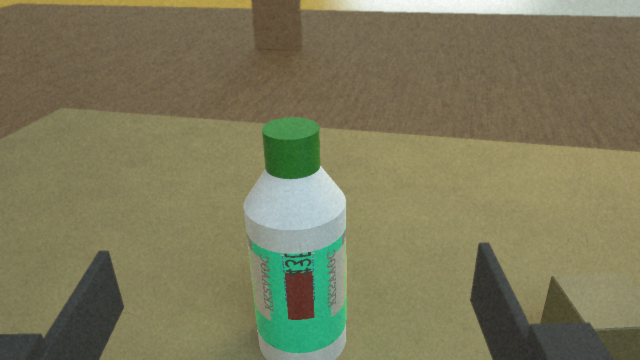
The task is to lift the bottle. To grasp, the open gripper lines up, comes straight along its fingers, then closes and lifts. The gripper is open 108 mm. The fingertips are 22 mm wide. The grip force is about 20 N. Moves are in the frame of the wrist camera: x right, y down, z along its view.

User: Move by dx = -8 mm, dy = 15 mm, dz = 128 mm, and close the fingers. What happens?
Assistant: It's held firmly, and lifts cleanly.

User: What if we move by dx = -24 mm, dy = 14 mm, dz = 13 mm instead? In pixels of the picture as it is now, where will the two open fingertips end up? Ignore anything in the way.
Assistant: (61, 313) and (389, 306)

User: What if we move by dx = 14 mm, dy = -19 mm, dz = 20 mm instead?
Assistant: (180, 211) and (495, 204)

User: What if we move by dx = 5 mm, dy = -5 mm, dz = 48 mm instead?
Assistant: (179, 243) and (451, 237)
